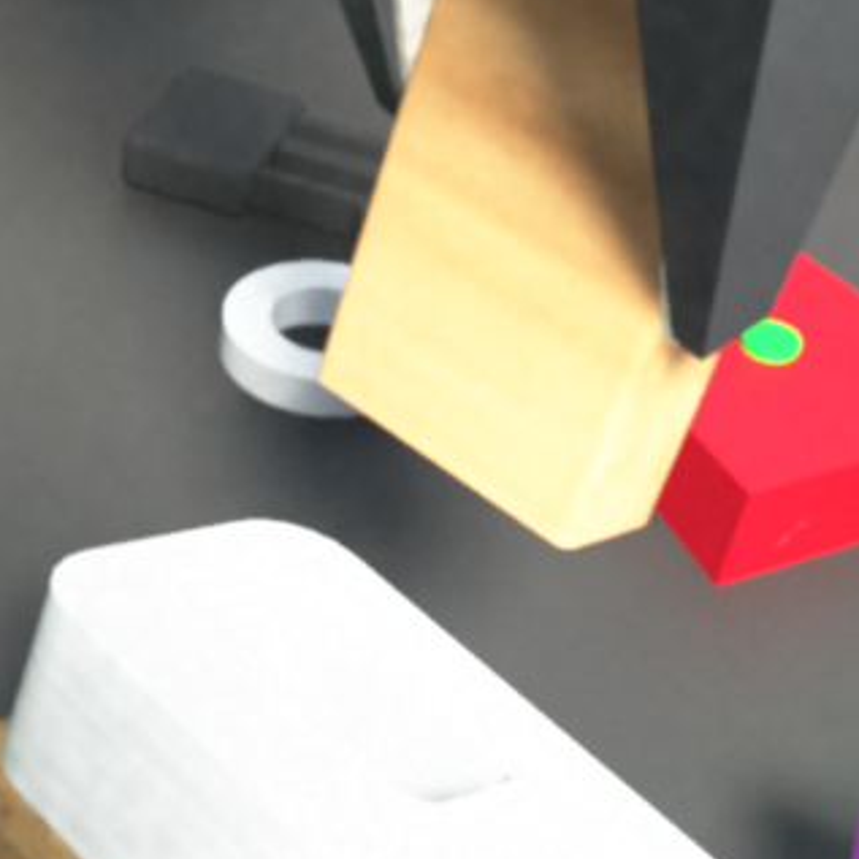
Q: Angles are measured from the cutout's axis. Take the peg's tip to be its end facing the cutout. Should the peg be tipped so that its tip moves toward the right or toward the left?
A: Its tip should move toward the left.
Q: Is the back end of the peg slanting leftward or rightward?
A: It slants leftward.
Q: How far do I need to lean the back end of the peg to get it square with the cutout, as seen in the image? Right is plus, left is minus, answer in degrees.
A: 2.9°
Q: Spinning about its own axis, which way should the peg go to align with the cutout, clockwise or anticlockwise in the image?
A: It should go clockwise.
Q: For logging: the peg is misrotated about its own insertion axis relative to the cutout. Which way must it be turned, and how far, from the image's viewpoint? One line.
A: clockwise 2.6 degrees
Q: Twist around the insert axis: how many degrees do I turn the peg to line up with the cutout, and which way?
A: 2.6°, clockwise
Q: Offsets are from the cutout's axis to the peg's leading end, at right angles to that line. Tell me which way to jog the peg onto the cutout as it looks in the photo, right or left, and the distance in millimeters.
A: Left, 1.5 millimeters
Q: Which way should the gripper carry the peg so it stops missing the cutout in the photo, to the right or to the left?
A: It should carry it to the left.
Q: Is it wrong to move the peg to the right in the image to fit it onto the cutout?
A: Yes
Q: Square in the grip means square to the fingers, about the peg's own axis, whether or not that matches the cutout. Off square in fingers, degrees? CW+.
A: -7.9°
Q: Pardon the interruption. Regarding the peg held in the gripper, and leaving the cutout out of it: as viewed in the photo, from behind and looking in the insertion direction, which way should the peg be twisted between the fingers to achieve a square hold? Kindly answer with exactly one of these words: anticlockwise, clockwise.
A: clockwise
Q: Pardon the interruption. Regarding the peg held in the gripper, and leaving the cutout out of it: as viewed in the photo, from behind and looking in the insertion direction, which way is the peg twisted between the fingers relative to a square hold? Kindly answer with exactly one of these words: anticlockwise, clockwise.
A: anticlockwise
